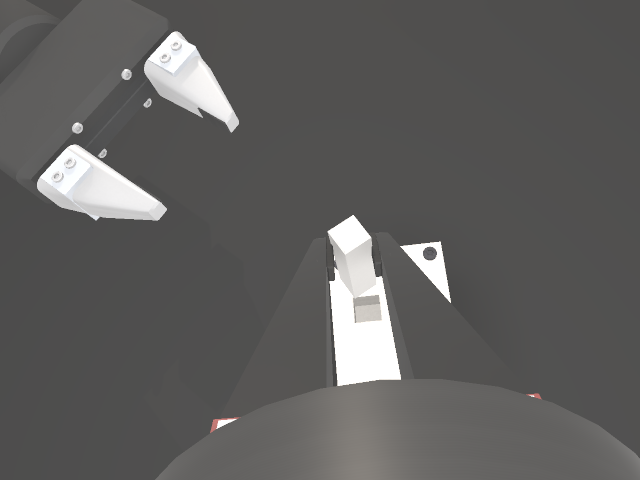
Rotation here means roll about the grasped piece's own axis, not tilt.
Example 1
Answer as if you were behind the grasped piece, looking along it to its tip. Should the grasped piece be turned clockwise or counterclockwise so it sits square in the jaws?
Clockwise
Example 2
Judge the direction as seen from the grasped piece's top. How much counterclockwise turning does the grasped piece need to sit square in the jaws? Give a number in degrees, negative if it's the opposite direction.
-29
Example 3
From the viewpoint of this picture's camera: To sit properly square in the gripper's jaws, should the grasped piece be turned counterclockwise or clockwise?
Clockwise
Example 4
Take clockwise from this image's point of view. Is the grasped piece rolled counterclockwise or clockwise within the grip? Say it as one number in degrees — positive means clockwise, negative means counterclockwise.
-29
